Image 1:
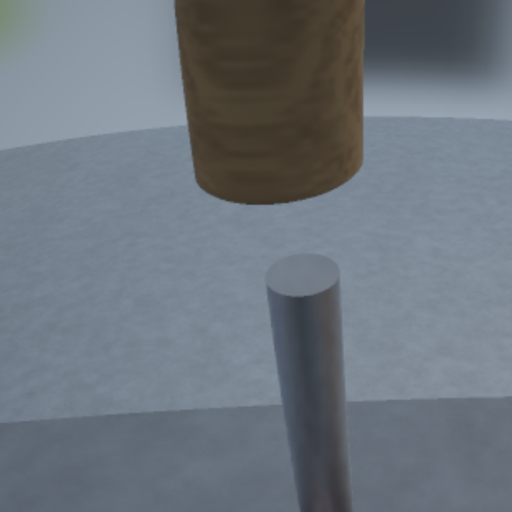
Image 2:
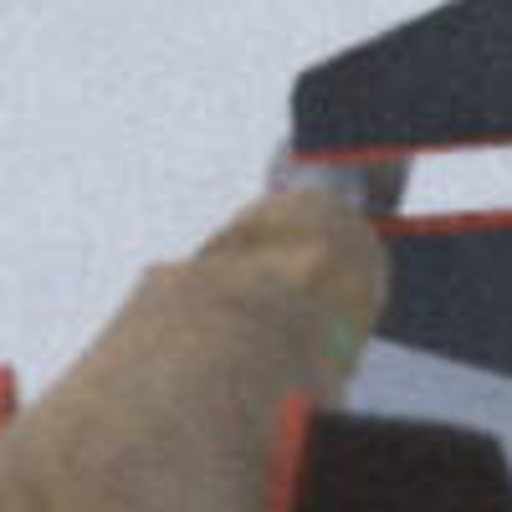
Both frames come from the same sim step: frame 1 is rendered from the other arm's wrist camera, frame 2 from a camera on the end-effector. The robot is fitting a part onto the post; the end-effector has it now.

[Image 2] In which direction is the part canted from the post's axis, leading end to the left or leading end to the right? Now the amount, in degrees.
Right, 1 degree

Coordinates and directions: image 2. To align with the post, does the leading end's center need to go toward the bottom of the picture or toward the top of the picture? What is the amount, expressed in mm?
Up, 0.7 mm

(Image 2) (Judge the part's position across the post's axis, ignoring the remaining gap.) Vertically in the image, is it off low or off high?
Low

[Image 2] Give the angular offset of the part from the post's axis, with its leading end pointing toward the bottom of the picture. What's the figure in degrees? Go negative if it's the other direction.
-1

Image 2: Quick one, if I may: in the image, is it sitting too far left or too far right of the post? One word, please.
right

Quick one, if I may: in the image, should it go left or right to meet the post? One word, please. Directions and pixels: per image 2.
left
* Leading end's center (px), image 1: (278, 167)
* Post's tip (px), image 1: (302, 273)
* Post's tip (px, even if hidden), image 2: (293, 244)
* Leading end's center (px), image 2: (300, 273)
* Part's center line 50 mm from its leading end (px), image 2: (173, 463)
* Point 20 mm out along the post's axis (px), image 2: (264, 288)
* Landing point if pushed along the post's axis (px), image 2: (311, 255)
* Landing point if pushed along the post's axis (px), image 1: (288, 282)

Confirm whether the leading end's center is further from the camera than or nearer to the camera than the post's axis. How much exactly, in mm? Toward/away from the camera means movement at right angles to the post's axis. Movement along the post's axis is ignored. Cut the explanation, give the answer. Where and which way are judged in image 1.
Nearer, 0.8 mm
